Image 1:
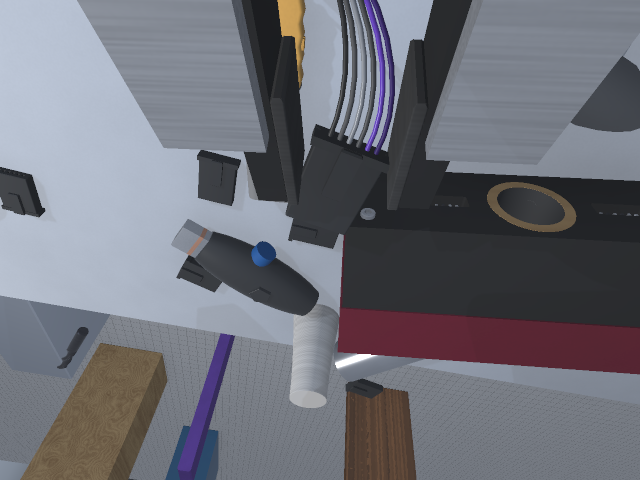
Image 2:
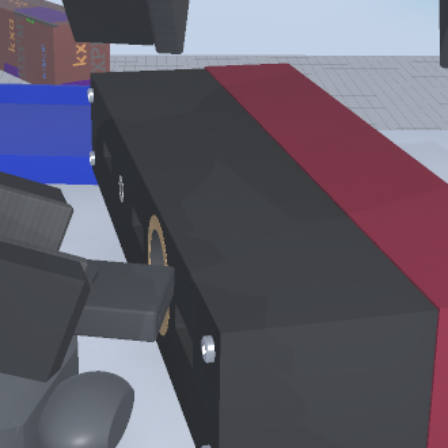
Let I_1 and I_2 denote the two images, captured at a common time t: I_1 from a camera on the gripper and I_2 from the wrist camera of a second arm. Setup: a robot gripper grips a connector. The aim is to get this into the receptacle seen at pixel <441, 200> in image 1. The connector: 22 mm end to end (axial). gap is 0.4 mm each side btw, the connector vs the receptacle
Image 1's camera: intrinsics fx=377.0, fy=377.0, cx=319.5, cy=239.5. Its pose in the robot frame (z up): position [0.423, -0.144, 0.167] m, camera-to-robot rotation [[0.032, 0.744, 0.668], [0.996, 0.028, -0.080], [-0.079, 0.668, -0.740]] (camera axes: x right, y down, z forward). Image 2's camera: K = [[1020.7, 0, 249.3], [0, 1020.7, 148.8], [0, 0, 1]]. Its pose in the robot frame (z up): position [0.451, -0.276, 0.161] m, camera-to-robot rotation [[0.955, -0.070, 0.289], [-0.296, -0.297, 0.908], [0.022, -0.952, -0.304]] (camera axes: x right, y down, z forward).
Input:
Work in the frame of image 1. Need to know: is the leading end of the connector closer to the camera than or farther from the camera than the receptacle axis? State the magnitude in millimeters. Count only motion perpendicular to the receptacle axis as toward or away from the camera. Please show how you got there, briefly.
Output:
Image 1: leading end at (316, 220), receptacle at (441, 200)
Image 2: leading end at (165, 303), receptacle at (183, 334)
Let g be the gap along the axis, d the offset away from image 1's camera, and s the offset to the right in image 1
s ≈ -31.5 mm
In image 1 it looks -10.8 mm out along the axis: 0.83 g + 0.55 d + 0.09 s = -10.8
In image 2 it looks -4.5 mm across the axis (down is positive): 0.8 d - 0.6 s = -4.5
Solving: g = 9.8 mm, d = -29.2 mm
Final answer: 29.2 mm closer
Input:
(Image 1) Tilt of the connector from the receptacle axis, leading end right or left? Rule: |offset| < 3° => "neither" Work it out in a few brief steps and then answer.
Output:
Leading end at (316, 220)
20 mm back along its center line: (349, 151)
If it were straight, that would be at (315, 143)
The difference has a component of 34.0 px right
At about 4.88 px/mm, that's 34.0 / 4.88 = 7.0 mm
Its rear end leans asin(7.0 / 20) = 20° that way, so its leading end points left
Final answer: Left
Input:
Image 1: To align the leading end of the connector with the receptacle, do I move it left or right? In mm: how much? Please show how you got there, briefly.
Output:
Leading end at (316, 220), receptacle at (441, 200)
Gap along the axis ≈ 9.8 mm
Pushed straight in, it lands at (316, 249)
Its miss has a component of 115.4 px left
Scale that way ≈ 3.66 px/mm
Offset = 115.4 / 3.66 = 31.5 mm
Final answer: 31.5 mm right
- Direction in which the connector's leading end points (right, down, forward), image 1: [-0.35, 0.66, 0.67]
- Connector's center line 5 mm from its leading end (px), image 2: (129, 299)
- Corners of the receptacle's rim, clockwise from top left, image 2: (175, 302), (192, 342), (192, 369), (175, 327)
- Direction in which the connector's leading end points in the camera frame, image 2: [0.99, 0.08, -0.07]
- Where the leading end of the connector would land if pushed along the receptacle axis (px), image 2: (234, 296)
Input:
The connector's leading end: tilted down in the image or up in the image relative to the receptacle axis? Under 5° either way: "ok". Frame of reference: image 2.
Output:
Down
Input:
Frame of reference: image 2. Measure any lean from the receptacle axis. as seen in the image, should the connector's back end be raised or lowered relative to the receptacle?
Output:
it should be lowered.
